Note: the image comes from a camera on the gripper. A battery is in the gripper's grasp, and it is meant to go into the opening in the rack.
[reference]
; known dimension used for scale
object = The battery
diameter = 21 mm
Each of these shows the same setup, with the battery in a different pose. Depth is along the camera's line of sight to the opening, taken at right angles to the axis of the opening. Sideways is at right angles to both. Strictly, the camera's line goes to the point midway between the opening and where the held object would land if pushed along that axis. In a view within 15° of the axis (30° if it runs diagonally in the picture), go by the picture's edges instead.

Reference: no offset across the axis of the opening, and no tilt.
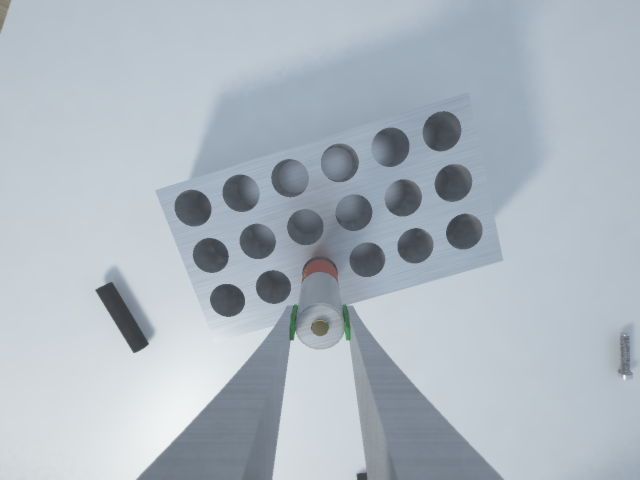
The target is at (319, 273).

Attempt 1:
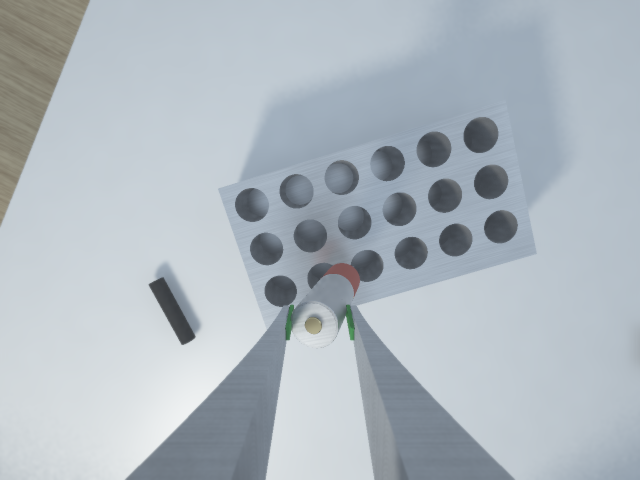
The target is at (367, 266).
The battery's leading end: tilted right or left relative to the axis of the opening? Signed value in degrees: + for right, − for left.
13

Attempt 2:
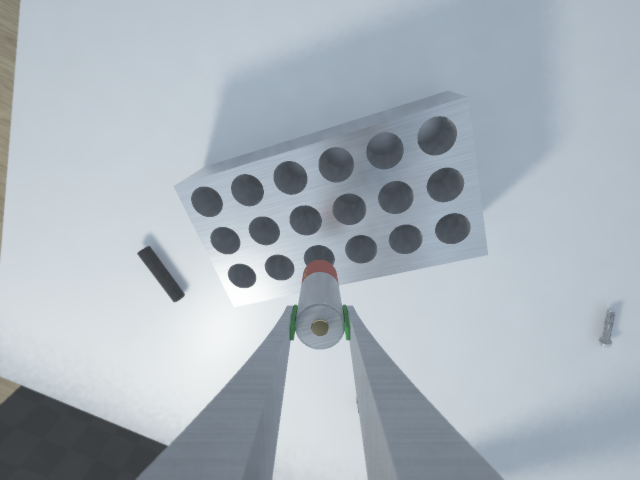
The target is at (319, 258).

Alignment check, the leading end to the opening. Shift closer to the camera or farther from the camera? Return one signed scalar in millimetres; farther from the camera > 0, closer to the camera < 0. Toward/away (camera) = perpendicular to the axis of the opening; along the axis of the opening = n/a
8.8

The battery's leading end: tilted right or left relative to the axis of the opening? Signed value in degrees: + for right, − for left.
-3
